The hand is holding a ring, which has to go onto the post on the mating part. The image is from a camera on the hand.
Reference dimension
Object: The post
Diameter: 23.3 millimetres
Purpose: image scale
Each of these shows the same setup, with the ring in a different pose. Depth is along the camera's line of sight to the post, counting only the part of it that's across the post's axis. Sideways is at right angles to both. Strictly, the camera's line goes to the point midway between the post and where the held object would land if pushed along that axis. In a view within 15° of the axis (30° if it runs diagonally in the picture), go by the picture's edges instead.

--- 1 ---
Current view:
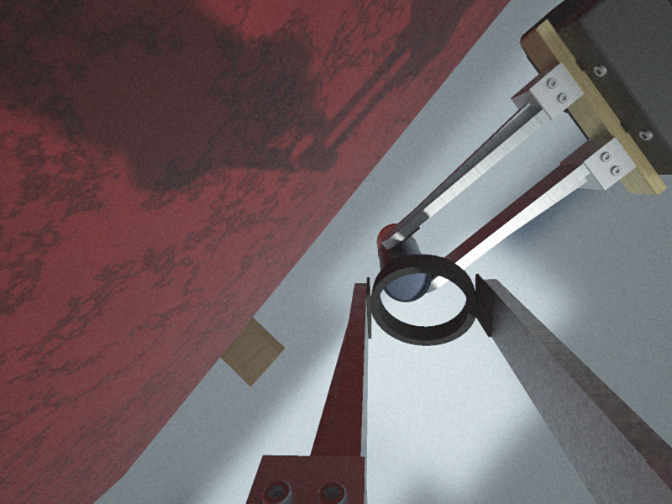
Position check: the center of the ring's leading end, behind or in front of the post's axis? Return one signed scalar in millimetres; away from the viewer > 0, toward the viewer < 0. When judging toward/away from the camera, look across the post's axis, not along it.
1.7

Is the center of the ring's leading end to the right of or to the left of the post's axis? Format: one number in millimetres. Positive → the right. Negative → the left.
4.5

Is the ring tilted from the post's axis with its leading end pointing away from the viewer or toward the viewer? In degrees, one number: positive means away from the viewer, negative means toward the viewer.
-16

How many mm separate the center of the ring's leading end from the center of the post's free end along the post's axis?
18.3 mm

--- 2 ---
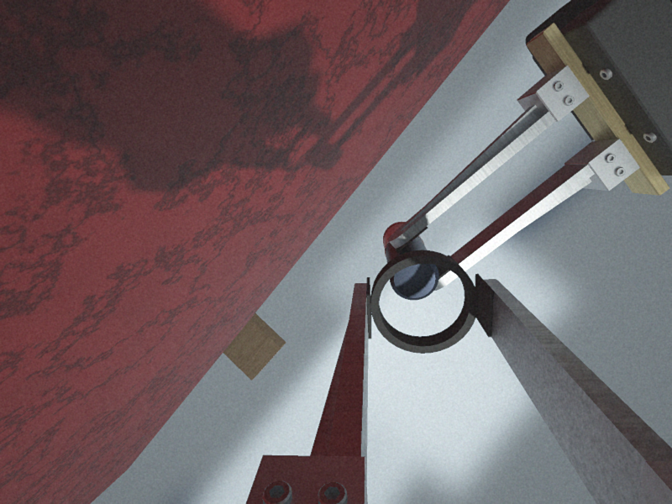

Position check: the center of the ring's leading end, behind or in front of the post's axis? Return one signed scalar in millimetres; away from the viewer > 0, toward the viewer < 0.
0.0

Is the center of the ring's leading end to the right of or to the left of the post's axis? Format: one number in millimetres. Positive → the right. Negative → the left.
0.0

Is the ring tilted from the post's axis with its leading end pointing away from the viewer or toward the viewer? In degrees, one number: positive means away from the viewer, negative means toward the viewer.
0

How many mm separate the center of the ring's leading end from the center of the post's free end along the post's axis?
23.5 mm

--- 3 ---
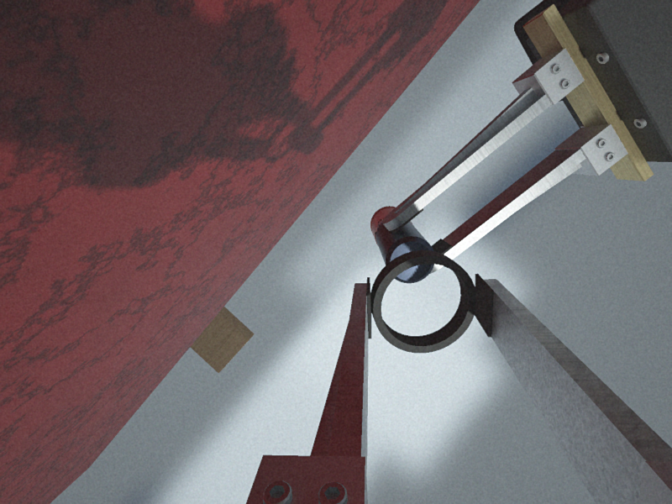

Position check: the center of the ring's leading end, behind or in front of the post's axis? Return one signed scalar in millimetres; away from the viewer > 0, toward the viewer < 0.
7.1

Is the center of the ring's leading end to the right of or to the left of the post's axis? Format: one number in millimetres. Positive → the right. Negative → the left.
-4.5

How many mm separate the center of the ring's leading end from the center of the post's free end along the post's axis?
22.7 mm

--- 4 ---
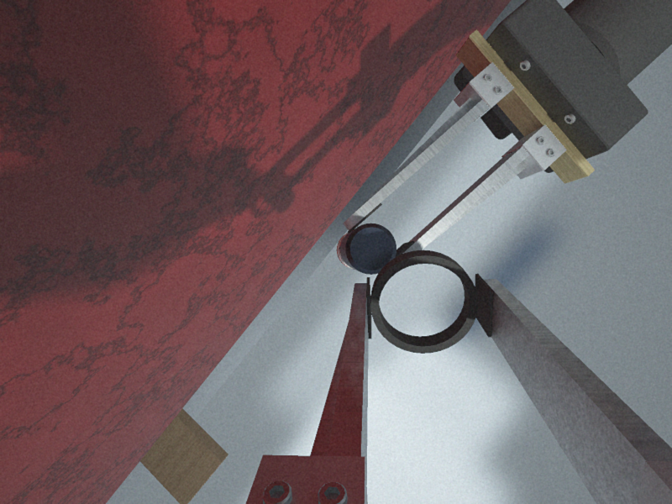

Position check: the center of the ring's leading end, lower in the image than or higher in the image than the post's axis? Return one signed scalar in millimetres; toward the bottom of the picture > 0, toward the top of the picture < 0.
20.4

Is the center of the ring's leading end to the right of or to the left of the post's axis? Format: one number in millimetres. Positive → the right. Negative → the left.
18.4

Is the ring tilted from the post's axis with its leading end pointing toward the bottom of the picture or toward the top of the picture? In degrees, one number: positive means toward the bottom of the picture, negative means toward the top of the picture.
-15

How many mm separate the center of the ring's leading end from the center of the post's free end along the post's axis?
Can't tell exactly when looking along the axis: roughly 2 to 20 mm. A side view would settle it.

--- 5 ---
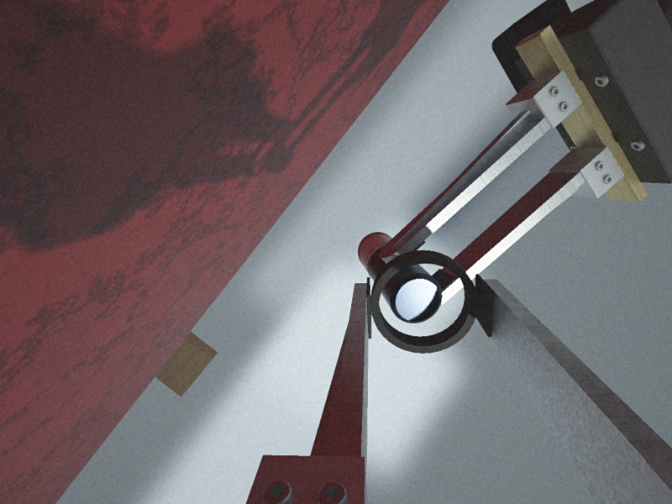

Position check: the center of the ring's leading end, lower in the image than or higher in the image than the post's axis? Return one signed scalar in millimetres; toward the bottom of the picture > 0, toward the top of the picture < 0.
-2.8

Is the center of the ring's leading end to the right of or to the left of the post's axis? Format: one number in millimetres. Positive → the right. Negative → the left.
-0.2

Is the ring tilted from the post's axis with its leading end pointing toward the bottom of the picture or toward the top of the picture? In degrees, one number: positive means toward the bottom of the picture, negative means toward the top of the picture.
0

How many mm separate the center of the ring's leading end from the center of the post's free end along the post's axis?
4.1 mm

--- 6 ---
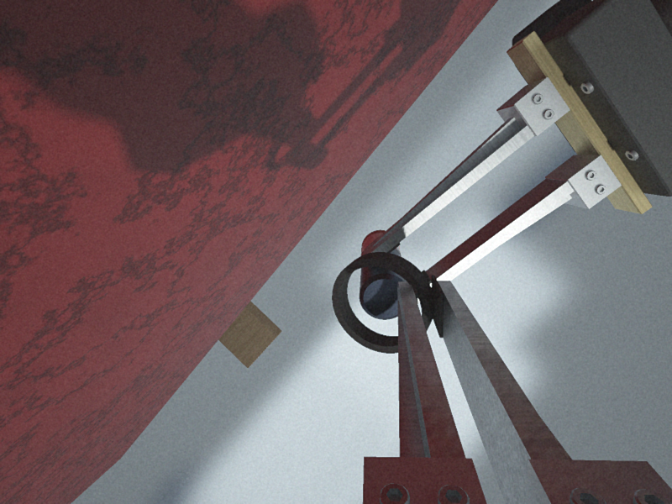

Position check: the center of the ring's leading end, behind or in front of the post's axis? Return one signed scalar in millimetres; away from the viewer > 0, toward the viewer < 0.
-6.1

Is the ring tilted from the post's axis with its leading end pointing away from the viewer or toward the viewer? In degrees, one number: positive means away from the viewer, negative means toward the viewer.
0

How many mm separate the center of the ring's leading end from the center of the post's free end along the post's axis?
13.4 mm

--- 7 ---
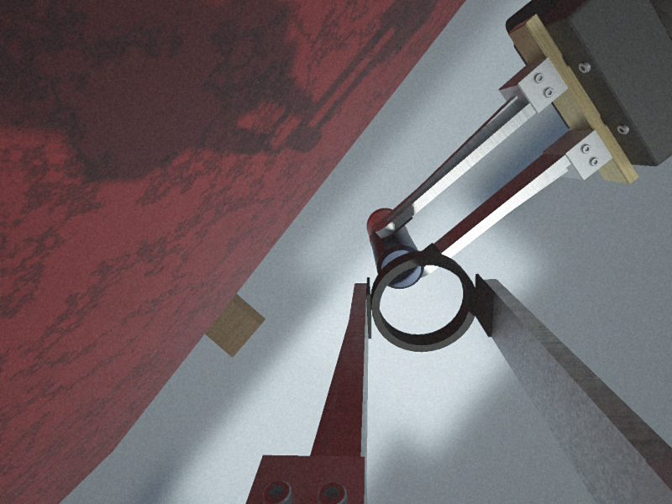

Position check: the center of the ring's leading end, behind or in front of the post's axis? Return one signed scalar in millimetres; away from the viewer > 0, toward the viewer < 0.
2.1

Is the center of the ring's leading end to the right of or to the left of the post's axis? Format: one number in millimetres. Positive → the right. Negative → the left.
3.1

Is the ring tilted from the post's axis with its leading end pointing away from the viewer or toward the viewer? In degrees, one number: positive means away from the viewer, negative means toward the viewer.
0

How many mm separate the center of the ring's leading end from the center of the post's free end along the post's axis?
29.7 mm

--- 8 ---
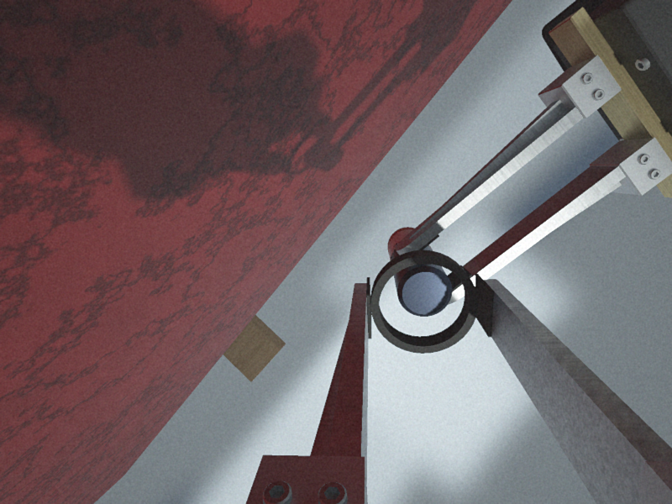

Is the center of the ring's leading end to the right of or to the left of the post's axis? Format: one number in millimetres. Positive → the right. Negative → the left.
-2.2

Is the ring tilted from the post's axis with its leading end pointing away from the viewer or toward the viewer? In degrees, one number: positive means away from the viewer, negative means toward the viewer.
0

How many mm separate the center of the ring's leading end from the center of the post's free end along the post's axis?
5.1 mm
